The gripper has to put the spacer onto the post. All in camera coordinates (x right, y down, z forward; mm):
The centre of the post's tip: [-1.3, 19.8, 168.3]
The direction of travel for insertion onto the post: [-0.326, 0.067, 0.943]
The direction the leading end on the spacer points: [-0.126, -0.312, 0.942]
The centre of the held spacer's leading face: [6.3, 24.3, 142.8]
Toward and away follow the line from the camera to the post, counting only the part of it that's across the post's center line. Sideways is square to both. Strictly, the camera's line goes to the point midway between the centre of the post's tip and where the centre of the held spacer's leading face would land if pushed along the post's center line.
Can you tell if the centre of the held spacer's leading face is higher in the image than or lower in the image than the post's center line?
Lower
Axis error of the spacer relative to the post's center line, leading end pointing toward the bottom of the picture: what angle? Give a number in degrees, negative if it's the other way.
-24.0
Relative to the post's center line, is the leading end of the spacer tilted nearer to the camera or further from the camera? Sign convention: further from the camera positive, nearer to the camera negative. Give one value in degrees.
6.3
